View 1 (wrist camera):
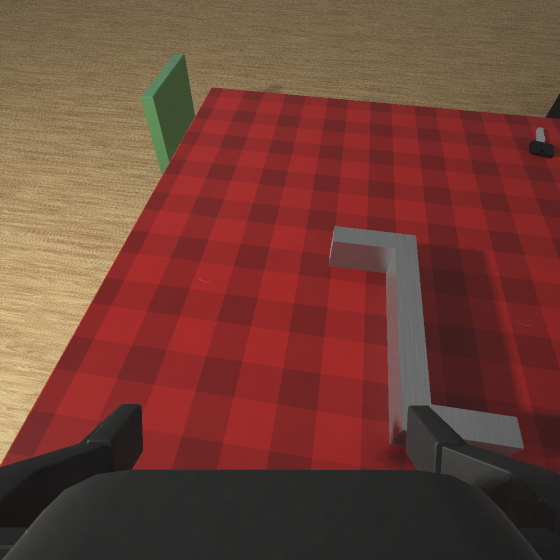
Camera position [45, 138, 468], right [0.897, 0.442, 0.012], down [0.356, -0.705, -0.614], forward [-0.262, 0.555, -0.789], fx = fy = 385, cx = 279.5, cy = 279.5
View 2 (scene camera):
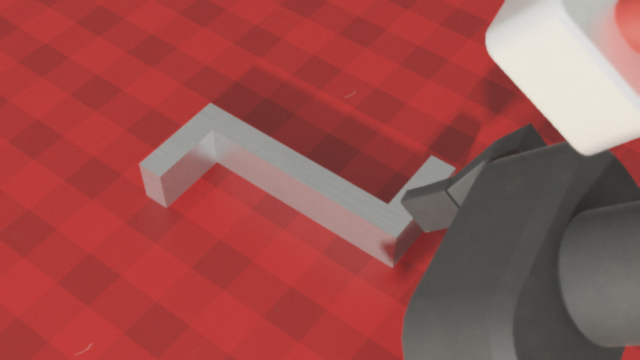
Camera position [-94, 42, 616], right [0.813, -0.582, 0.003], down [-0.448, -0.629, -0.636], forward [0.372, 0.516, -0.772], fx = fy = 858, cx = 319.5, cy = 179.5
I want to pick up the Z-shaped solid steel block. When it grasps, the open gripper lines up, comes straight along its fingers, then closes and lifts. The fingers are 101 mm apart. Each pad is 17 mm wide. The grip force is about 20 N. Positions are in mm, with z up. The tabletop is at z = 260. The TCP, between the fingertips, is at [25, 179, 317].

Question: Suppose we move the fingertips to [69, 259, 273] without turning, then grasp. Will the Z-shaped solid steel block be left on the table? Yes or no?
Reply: No

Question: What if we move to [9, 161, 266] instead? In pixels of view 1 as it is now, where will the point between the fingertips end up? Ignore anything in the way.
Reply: [227, 480]

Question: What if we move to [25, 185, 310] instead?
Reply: [282, 419]
